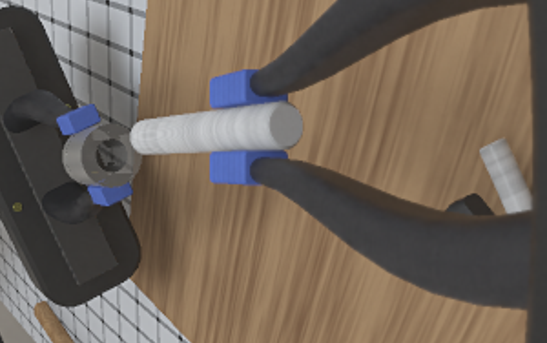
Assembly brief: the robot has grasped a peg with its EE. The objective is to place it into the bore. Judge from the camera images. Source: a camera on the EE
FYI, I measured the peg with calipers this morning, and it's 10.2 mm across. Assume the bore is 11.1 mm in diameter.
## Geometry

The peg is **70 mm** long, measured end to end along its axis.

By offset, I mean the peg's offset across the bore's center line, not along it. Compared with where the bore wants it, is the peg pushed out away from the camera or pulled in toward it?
Pushed out
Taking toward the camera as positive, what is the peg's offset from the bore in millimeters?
-2.0 mm
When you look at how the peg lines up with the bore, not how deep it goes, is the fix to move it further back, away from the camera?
No
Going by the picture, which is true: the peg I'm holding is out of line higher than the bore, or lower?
higher
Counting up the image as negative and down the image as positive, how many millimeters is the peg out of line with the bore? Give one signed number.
-5.0 mm
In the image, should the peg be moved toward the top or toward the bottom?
Bottom
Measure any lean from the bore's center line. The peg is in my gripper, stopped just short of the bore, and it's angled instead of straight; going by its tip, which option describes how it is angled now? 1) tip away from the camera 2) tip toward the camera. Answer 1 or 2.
2
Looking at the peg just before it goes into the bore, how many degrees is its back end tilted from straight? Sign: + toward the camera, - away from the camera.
-5°
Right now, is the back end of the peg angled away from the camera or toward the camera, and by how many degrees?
Away from the camera, 5 degrees
